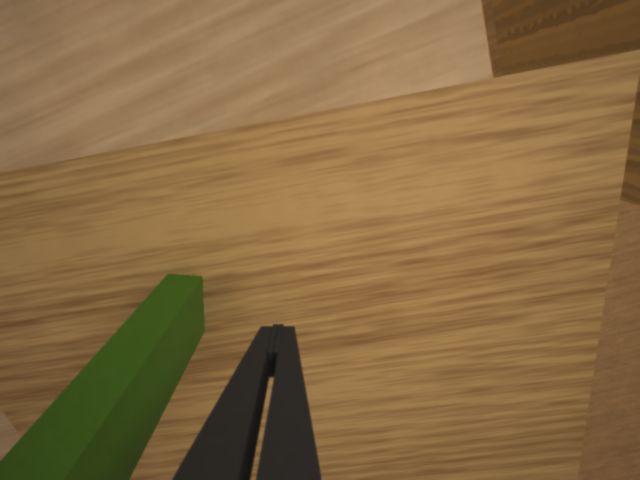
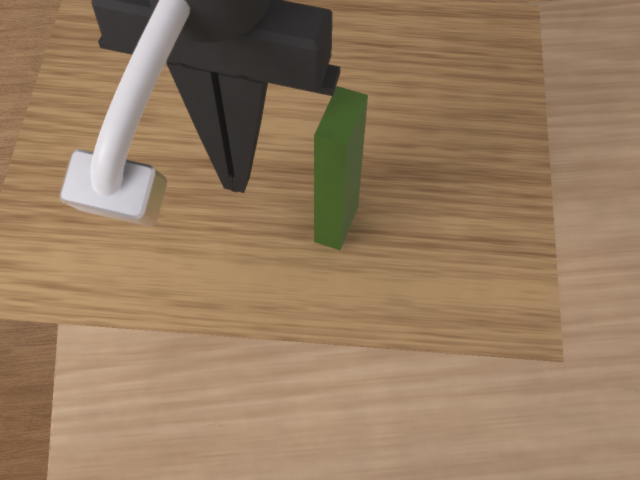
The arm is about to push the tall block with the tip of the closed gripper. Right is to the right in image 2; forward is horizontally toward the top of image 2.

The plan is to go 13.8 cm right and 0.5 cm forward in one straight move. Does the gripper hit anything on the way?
Yes.
